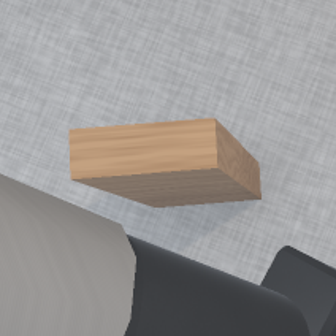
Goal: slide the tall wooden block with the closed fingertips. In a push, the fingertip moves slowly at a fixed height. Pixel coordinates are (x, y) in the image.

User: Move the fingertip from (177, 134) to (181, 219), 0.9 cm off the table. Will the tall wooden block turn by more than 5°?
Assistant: Yes
